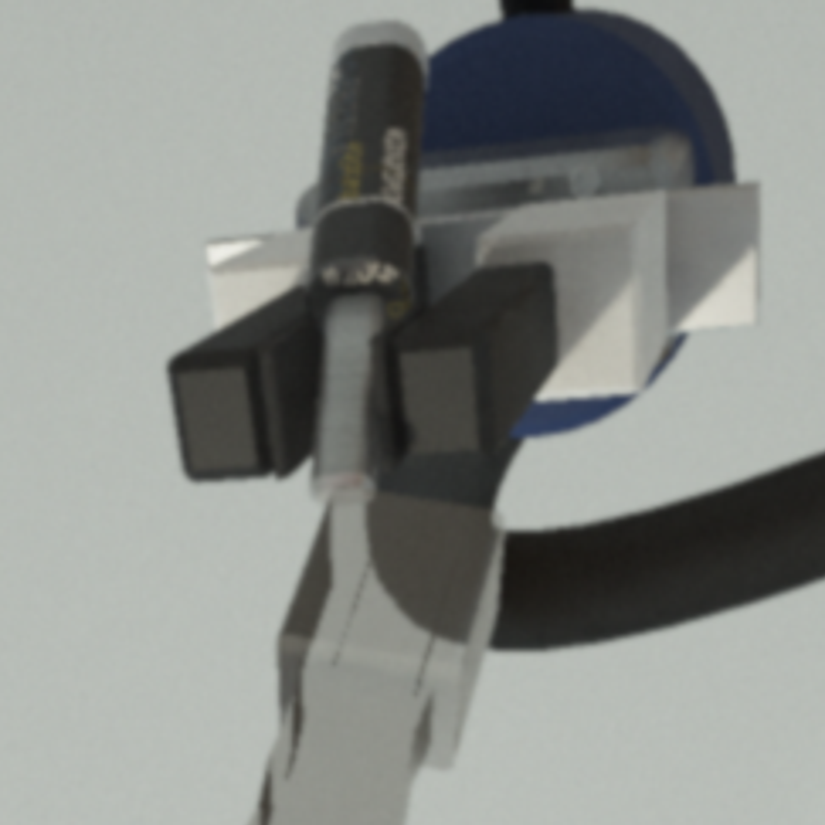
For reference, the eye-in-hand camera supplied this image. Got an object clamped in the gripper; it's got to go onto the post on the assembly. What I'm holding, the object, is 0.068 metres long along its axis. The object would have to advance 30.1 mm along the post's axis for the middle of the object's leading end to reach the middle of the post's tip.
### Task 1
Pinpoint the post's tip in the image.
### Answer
(341, 495)
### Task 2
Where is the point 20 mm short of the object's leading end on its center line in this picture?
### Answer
(366, 707)
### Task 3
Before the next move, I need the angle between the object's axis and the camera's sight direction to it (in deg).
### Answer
41.5
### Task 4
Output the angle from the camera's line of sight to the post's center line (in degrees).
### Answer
37.3
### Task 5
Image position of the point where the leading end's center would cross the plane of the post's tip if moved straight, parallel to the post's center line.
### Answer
(426, 354)
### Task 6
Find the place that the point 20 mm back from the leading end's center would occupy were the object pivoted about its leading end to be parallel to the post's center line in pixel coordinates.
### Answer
(408, 707)
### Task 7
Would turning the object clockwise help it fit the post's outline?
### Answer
No.
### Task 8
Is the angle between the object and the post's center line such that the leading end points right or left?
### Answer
Right
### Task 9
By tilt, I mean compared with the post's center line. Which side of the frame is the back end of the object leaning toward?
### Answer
Left
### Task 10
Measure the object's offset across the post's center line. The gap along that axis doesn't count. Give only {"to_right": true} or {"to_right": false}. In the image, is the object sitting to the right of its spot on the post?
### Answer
{"to_right": true}
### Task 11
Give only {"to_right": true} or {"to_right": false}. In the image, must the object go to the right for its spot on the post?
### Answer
{"to_right": false}
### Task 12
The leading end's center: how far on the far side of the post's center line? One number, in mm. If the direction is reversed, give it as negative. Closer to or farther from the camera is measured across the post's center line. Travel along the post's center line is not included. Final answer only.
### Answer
-17.4
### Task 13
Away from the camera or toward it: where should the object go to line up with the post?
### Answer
Away from it
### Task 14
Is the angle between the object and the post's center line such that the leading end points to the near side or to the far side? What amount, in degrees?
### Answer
1.9° to the near side
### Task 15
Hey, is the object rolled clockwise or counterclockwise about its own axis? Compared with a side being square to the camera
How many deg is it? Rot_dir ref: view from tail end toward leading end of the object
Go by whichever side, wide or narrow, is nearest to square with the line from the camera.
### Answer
12.7° counterclockwise
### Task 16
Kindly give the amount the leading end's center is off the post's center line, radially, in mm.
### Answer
19.1
